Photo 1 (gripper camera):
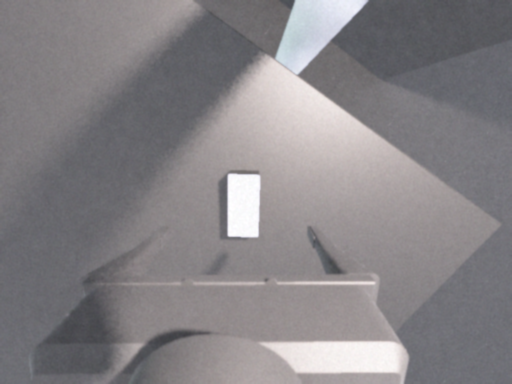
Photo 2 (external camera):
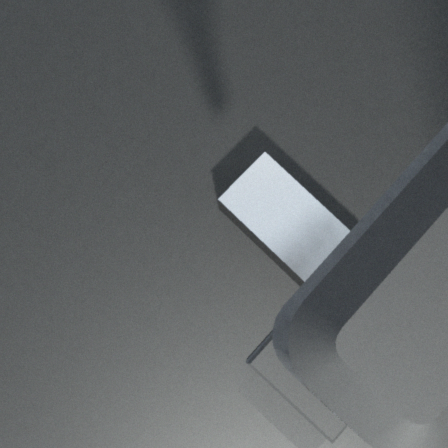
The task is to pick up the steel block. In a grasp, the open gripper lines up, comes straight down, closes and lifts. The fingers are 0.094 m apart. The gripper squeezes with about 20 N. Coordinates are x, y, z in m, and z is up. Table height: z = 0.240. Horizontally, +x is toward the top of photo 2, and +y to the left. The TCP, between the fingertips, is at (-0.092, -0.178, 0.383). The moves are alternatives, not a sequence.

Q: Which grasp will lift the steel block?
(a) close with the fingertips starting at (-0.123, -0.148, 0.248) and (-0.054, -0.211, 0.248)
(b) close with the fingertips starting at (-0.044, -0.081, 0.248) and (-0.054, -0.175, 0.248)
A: (a)

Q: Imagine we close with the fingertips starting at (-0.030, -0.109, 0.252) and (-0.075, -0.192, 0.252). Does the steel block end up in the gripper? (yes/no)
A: no

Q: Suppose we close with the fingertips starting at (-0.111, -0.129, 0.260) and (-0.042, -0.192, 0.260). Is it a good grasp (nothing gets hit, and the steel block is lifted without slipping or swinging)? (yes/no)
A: yes

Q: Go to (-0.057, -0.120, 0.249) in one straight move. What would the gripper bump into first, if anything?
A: Nothing

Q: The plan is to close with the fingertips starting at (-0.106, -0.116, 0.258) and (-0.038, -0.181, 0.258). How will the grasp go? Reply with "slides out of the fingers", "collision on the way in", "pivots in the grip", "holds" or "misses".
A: holds

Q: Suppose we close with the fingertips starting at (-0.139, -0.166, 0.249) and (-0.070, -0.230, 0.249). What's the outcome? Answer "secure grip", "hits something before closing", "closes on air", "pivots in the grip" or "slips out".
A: closes on air

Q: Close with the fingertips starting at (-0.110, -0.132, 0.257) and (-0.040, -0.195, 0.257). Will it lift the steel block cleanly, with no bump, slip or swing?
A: Yes.
